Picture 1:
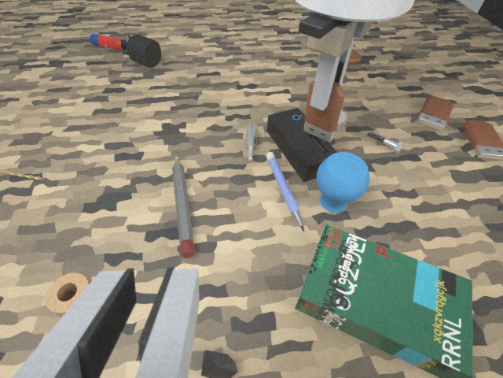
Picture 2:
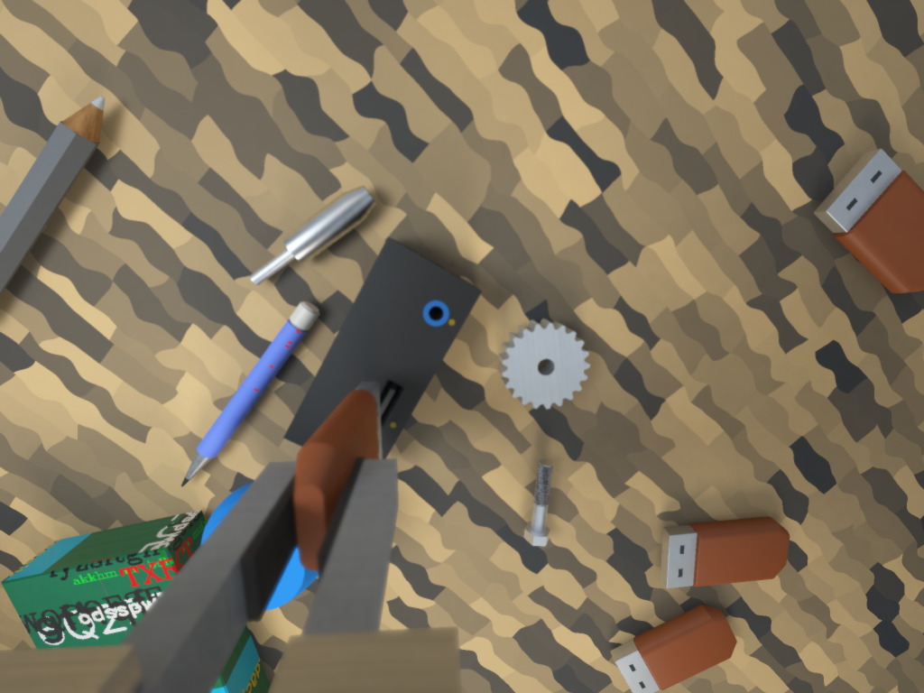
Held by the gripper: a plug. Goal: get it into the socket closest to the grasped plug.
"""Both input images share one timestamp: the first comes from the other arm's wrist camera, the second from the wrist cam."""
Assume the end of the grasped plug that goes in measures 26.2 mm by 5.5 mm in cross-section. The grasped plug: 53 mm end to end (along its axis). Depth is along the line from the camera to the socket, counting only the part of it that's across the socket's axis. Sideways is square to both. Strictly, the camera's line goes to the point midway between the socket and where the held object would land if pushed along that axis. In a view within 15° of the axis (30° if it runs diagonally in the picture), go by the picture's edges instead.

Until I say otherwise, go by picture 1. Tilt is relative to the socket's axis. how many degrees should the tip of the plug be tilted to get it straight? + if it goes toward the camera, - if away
+3°
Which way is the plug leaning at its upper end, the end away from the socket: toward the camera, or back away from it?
Toward the camera
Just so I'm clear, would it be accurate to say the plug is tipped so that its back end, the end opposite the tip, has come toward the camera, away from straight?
Yes
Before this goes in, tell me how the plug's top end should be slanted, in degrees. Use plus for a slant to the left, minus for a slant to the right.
-2°
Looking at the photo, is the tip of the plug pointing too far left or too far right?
It's pointing too far right.
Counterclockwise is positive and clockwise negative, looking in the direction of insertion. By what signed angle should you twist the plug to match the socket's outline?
-30°
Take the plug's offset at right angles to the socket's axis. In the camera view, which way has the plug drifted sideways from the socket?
To the left
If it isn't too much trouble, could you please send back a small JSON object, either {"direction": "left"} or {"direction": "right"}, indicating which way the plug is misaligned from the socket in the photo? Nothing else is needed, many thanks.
{"direction": "left"}
